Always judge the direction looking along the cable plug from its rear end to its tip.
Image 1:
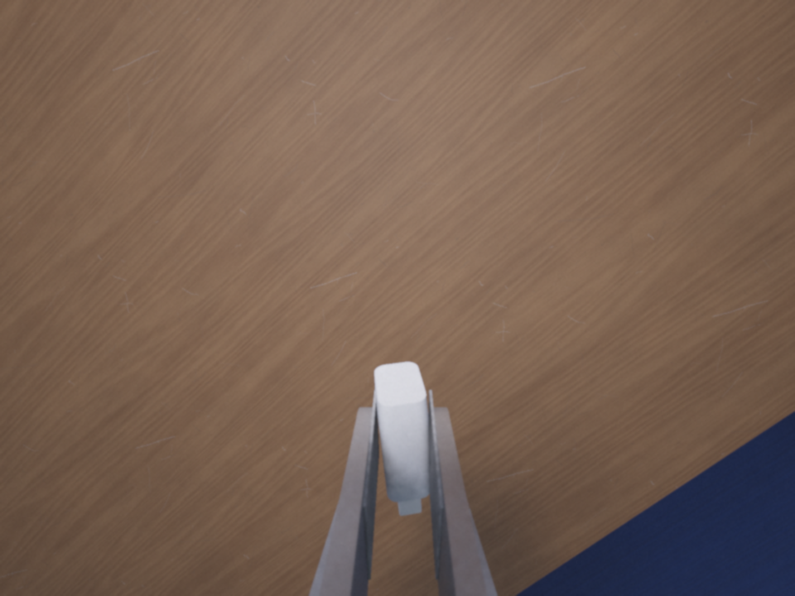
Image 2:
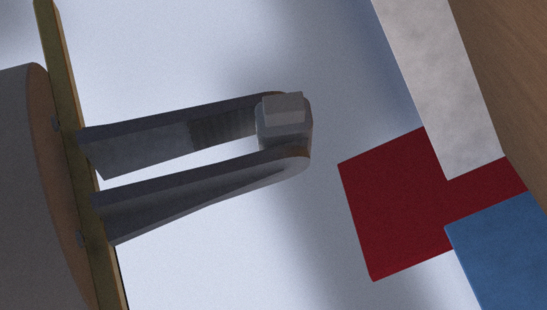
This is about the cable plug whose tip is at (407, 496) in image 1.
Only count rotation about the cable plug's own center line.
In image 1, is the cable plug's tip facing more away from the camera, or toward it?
away
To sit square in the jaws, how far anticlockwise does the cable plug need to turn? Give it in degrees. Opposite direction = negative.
-8
